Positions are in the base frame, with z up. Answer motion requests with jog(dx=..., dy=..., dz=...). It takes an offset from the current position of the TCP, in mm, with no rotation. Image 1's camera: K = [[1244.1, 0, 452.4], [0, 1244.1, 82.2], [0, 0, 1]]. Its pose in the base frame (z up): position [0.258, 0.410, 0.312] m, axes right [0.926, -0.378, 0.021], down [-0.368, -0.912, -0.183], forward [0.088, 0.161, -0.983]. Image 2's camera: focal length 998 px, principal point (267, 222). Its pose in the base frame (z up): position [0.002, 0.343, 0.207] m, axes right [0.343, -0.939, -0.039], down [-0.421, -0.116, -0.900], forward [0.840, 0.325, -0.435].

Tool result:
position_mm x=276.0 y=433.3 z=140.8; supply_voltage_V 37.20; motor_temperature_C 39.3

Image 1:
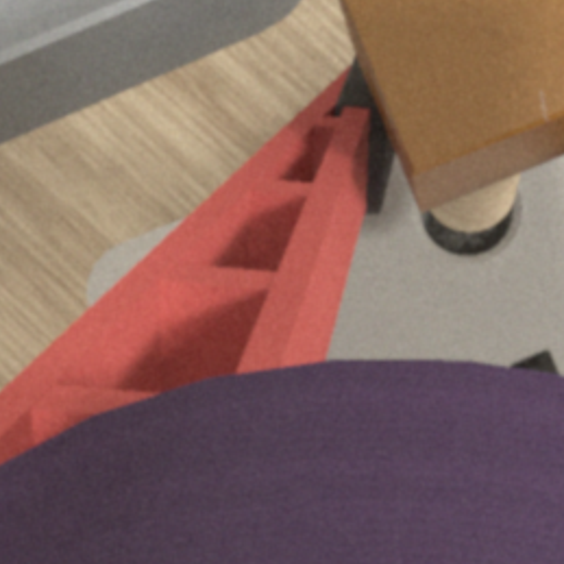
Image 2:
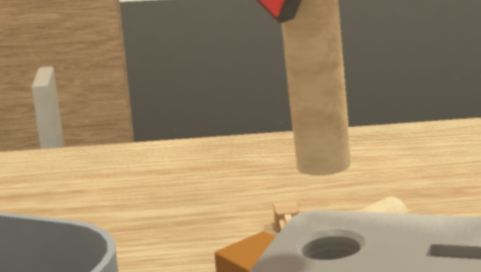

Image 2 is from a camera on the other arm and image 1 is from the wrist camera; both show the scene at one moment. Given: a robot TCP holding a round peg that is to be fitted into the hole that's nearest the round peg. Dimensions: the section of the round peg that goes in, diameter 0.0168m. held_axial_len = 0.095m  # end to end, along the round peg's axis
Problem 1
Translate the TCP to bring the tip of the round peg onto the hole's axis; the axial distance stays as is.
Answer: jog(dx=-0.4, dy=0.1, dz=0.0)

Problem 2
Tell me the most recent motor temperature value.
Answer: 39.3 C

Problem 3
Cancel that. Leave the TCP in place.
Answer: jog(dx=0.0, dy=0.0, dz=0.0)
